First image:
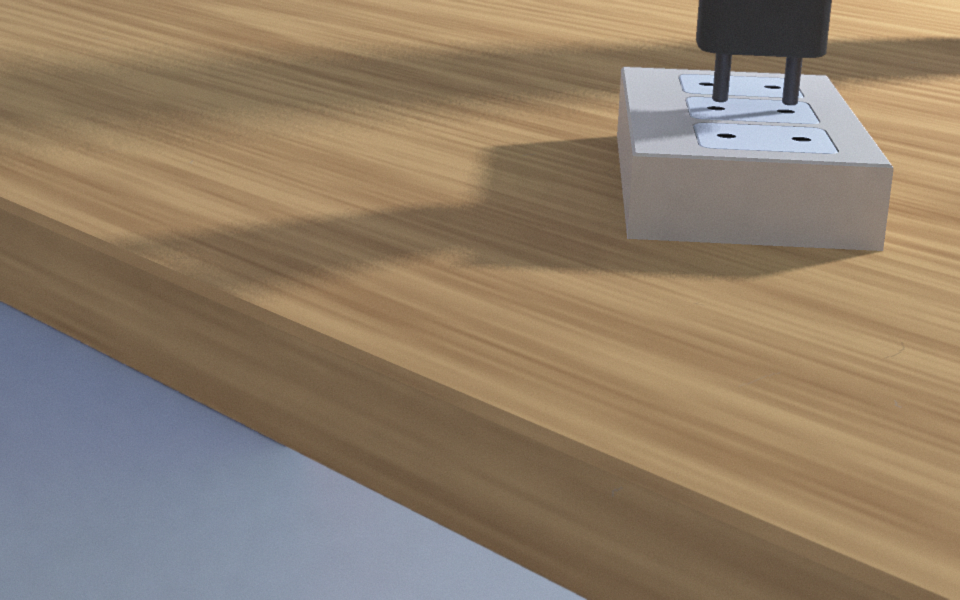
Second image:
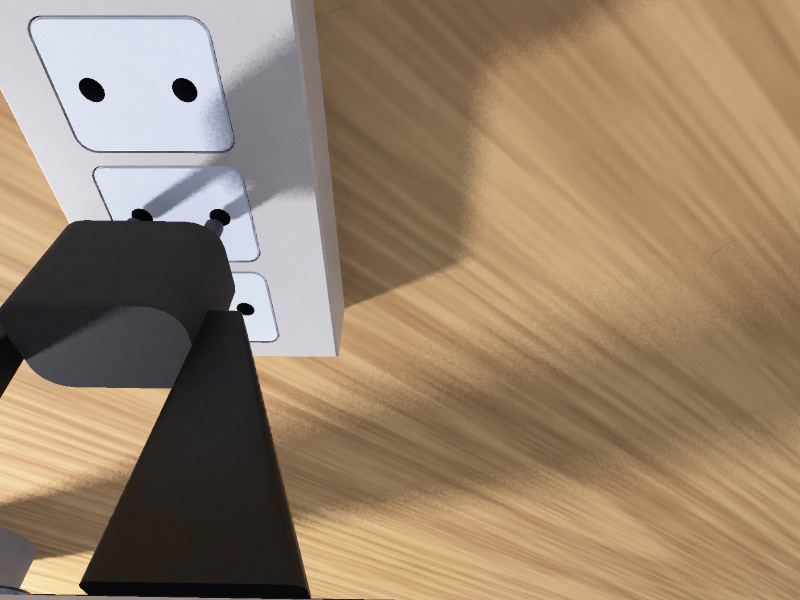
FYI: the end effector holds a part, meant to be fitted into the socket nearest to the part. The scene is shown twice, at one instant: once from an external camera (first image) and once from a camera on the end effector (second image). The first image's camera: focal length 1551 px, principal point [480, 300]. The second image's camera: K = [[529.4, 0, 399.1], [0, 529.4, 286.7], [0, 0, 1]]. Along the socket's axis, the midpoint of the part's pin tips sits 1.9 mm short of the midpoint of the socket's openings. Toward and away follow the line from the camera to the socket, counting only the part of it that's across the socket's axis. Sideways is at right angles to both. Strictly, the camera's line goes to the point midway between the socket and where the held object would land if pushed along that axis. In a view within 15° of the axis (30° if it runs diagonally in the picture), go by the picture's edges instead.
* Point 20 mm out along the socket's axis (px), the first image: [757, 37]
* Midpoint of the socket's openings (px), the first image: [751, 109]
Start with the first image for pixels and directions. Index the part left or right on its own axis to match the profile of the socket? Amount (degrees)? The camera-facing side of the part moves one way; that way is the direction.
1 degree right
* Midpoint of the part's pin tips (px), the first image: [754, 102]
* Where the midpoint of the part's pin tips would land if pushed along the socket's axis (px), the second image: [178, 220]
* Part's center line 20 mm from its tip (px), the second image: [145, 279]
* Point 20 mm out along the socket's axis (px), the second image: [151, 270]
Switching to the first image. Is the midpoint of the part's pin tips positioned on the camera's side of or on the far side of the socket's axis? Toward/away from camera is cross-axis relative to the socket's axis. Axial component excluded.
Far side
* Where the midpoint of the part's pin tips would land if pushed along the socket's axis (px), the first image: [754, 109]
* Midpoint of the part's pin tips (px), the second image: [175, 224]
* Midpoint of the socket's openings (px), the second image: [181, 217]
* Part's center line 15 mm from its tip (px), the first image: [759, 48]
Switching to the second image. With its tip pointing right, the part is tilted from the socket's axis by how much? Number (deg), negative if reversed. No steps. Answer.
0
